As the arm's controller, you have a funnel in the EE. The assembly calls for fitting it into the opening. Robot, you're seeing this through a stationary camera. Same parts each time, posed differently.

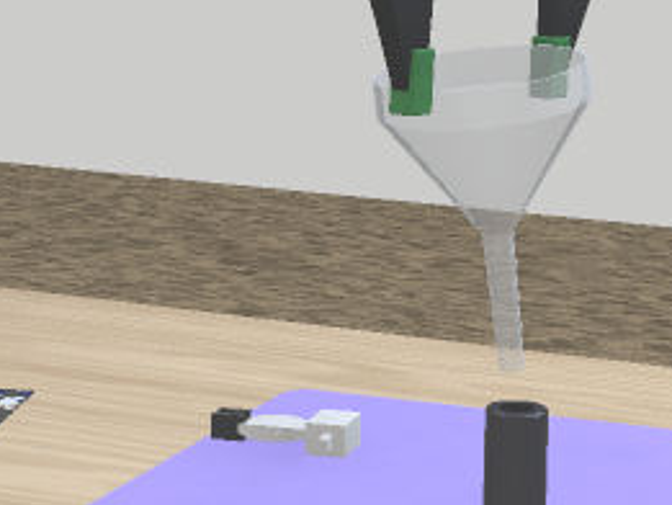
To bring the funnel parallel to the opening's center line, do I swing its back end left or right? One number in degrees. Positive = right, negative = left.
+7
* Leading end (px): (511, 369)
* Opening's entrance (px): (516, 407)
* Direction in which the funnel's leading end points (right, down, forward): [0.11, 0.99, 0.13]

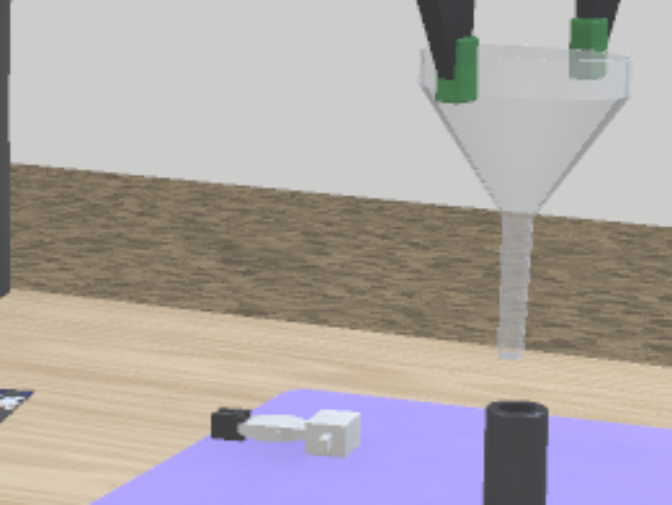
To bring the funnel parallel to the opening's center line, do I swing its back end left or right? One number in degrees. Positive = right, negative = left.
-2
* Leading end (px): (510, 357)
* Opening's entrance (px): (516, 407)
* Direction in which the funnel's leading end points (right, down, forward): [-0.05, 1.00, 0.01]

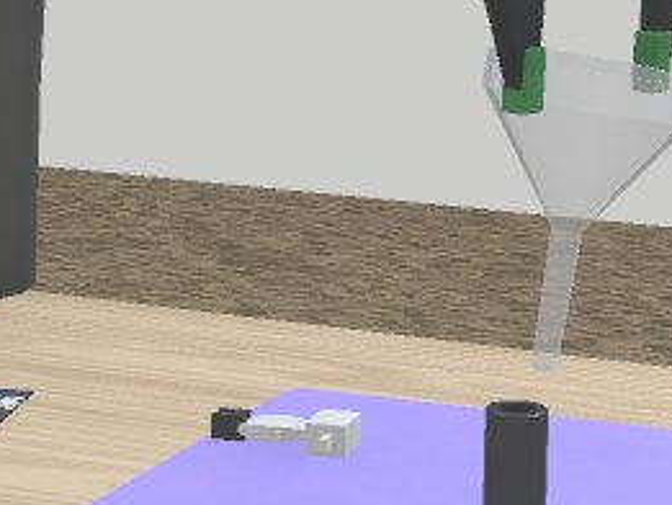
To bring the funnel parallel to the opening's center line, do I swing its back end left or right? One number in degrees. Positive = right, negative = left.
-8
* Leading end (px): (543, 369)
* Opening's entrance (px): (516, 407)
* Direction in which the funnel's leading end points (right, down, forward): [-0.16, 0.99, 0.02]

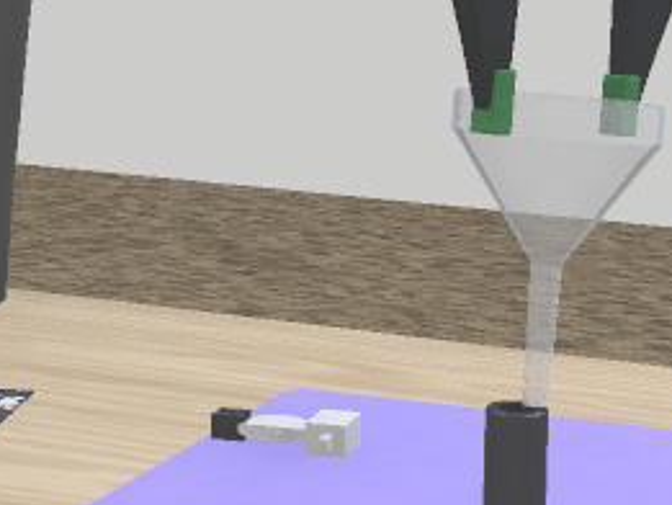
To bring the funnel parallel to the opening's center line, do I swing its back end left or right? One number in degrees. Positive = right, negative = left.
-3
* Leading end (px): (534, 405)
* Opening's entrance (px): (516, 407)
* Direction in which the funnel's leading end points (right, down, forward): [-0.08, 1.00, -0.04]

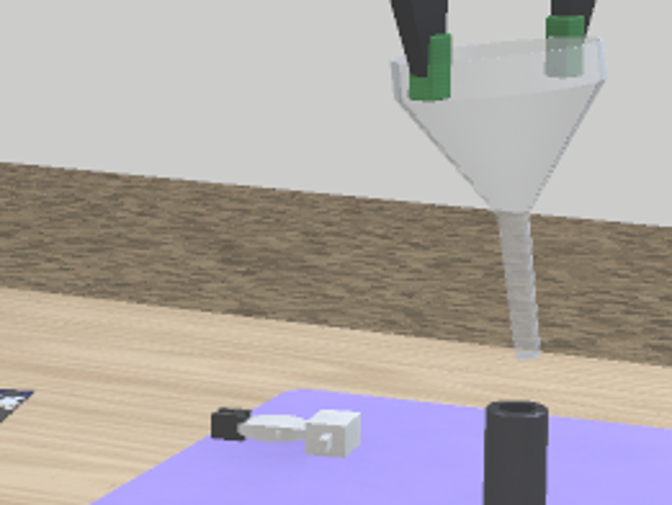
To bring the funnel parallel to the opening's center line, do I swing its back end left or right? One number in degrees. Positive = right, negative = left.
+7
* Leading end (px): (527, 356)
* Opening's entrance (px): (516, 407)
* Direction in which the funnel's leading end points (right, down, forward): [0.10, 0.99, 0.01]

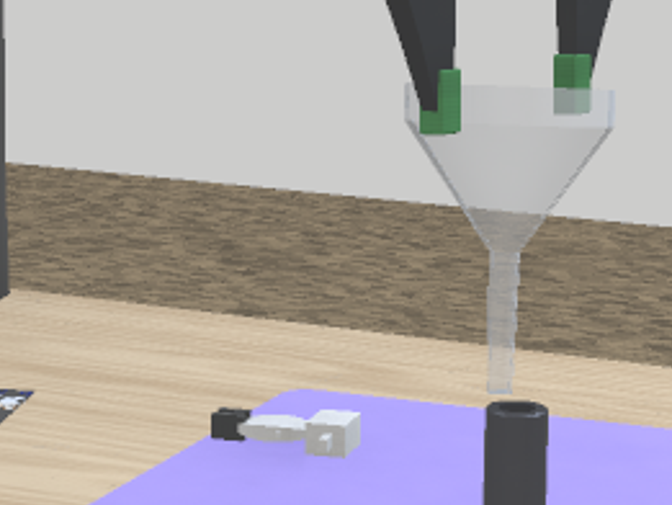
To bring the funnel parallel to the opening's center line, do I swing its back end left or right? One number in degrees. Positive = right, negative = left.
-1
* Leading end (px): (499, 393)
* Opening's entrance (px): (516, 407)
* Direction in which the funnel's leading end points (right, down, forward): [-0.04, 1.00, -0.07]

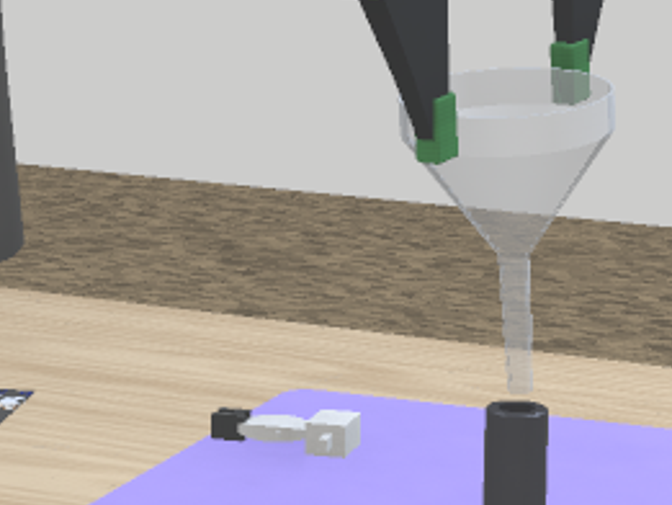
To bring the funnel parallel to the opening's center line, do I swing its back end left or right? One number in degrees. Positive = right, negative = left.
+4
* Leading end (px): (520, 390)
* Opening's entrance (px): (516, 407)
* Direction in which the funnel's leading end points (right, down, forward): [0.05, 0.99, 0.16]

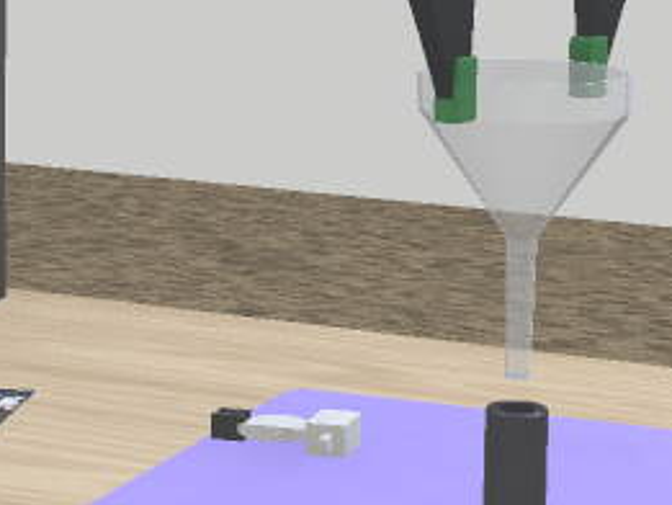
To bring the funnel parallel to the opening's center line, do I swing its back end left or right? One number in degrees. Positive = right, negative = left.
0
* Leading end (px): (517, 377)
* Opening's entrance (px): (516, 407)
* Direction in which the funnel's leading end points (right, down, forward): [-0.02, 1.00, 0.05]
